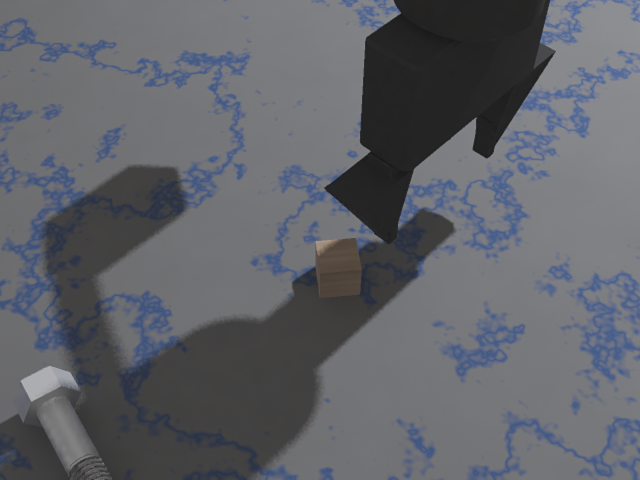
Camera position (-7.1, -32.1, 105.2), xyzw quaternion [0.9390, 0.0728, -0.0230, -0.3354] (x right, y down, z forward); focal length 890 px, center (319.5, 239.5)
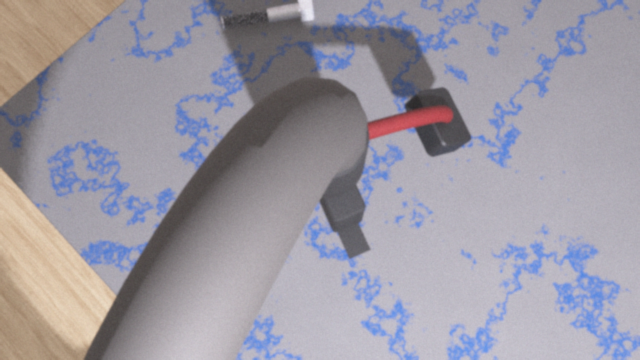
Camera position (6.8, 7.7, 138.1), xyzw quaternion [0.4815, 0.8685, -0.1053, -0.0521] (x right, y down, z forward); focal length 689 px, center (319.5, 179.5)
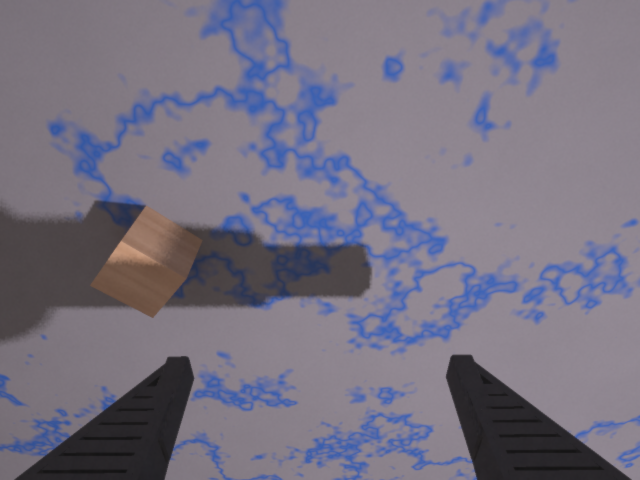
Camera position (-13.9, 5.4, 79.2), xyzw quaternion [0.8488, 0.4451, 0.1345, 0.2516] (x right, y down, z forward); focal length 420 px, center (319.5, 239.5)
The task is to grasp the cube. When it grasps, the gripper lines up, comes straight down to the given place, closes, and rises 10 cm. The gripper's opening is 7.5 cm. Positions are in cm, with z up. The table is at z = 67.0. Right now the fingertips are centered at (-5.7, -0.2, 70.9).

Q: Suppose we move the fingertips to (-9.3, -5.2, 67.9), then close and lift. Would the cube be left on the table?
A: Yes

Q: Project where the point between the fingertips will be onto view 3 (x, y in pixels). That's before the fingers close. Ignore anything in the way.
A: (145, 297)

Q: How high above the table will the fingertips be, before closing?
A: 0.9 cm

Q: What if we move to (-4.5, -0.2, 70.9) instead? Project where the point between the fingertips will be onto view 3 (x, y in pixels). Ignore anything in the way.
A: (342, 388)

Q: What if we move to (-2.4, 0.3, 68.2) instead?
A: (380, 352)
